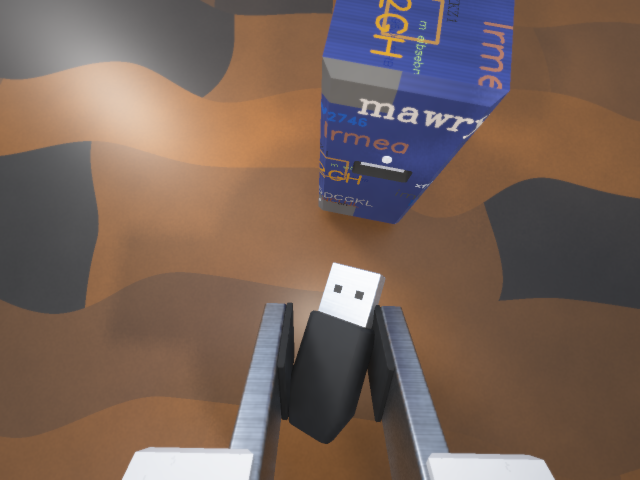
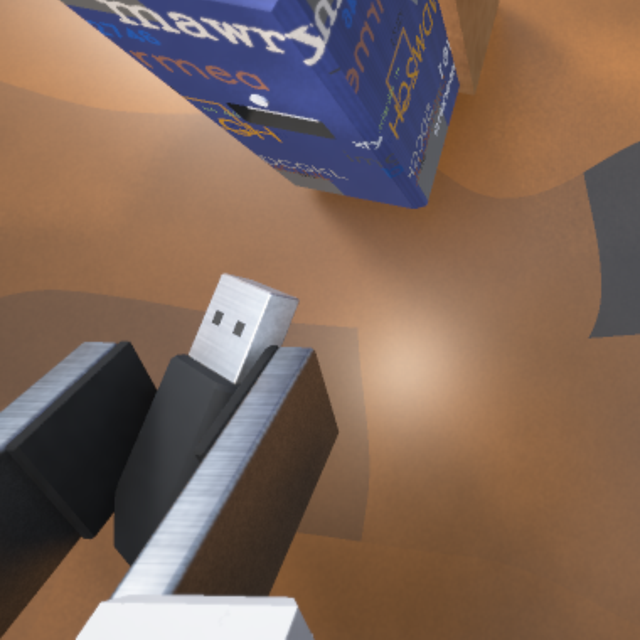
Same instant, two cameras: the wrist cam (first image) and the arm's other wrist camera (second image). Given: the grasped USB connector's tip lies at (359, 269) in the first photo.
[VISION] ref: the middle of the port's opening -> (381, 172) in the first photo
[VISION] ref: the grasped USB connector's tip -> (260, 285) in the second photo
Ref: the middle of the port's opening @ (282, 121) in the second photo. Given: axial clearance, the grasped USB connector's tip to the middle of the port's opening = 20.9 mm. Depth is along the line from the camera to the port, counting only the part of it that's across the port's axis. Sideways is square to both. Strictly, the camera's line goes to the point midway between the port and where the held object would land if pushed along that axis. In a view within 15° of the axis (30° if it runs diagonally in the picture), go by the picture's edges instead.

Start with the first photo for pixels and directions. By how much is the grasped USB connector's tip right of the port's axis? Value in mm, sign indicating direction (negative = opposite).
-1.2
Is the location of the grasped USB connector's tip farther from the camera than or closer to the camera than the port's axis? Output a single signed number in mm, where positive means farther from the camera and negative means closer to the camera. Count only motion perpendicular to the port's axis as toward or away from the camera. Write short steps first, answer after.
The first photo: tip at (359, 269), port at (381, 172)
The second photo: tip at (260, 285), port at (282, 121)
Let g be the gap along the axis, d the offset away from the first photo's camera, and s the offset to the right in the first photo
s ≈ -1.2 mm
In the first photo it looks 22.0 mm out along the axis: 0.86 g + 0.51 d + 0.01 s = 22.0
In the second photo it looks 4.2 mm across the axis (right is positive): 0.65 d + 0.76 s = 4.2
Solving: g = 20.9 mm, d = 7.9 mm
=> +7.9
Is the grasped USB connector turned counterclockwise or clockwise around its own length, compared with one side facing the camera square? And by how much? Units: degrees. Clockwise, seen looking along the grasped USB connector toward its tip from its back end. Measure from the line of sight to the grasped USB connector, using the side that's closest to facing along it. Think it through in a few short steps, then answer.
Across its tip, its midline runs from (336, 263) to (383, 275)
Square to the camera, that would run from (334, 262) to (384, 277)
So it's rolled about 22° counterclockwise
=> counterclockwise, 22 degrees
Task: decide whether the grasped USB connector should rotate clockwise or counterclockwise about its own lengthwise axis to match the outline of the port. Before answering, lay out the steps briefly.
Across its tip, its midline runs from (336, 263) to (383, 275)
Matched to the port, that would run from (334, 261) to (384, 277)
So it's rolled about 27° counterclockwise
=> clockwise
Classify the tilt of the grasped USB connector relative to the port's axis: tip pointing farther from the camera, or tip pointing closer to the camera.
closer
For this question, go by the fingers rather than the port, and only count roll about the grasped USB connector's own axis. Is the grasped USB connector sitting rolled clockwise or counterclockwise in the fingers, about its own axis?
counterclockwise
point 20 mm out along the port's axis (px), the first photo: (366, 258)
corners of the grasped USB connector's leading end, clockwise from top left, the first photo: (332, 261), (381, 273), (386, 277), (339, 266)
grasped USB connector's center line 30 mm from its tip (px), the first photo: (319, 401)
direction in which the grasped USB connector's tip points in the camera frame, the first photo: [0.30, -0.94, 0.14]
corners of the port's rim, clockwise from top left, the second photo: (223, 101), (321, 120), (337, 140), (247, 122)
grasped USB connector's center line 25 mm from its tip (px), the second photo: (186, 468)
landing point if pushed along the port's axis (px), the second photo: (308, 148)
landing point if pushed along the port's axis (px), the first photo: (373, 188)
